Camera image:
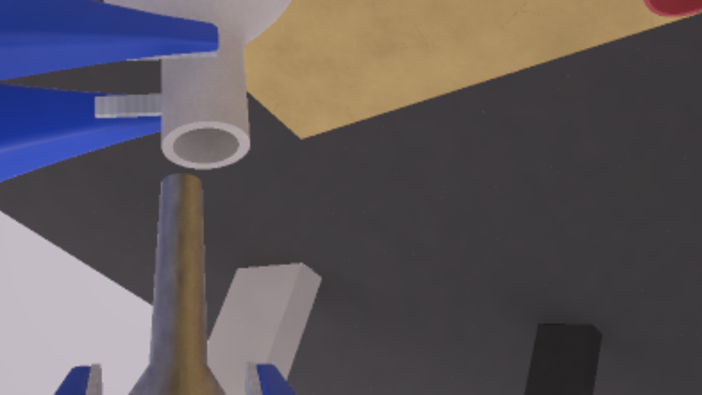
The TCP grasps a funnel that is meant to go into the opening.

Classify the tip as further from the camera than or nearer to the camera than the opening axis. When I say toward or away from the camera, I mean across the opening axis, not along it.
nearer
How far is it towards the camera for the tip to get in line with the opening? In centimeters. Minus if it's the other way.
-1.33
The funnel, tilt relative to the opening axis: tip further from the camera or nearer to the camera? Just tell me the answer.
further
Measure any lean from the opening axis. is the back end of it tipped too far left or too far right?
left
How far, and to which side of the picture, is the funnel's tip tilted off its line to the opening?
2° to the right
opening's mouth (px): (205, 146)
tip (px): (181, 184)
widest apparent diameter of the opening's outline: 66 px
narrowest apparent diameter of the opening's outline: 35 px
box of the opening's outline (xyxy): [173, 128, 239, 163]
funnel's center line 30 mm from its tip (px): (178, 349)
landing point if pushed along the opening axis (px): (180, 109)
